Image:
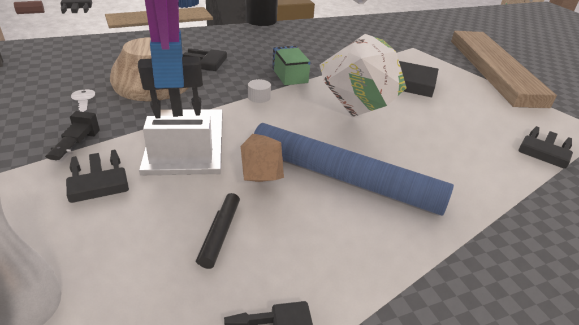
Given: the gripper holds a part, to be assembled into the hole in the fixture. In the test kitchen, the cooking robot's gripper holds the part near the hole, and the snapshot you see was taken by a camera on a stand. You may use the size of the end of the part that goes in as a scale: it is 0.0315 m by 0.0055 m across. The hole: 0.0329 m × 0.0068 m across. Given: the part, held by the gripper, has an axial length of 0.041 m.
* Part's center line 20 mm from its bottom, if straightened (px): (174, 86)
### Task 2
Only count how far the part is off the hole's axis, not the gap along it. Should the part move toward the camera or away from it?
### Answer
away
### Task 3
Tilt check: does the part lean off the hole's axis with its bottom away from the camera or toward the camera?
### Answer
Away
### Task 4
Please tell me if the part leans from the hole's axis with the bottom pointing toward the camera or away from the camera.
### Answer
Away
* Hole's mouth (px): (177, 122)
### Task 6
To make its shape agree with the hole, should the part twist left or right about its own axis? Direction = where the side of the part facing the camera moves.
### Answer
Left
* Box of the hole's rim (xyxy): [151, 119, 203, 124]
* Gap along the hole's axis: 7.3 mm
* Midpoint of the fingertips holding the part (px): (170, 78)
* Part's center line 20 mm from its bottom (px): (174, 89)
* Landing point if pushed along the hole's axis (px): (179, 123)
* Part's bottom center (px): (178, 114)
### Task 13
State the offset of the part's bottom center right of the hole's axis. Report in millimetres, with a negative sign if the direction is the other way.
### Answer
0.8
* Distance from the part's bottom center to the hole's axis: 2.5 mm
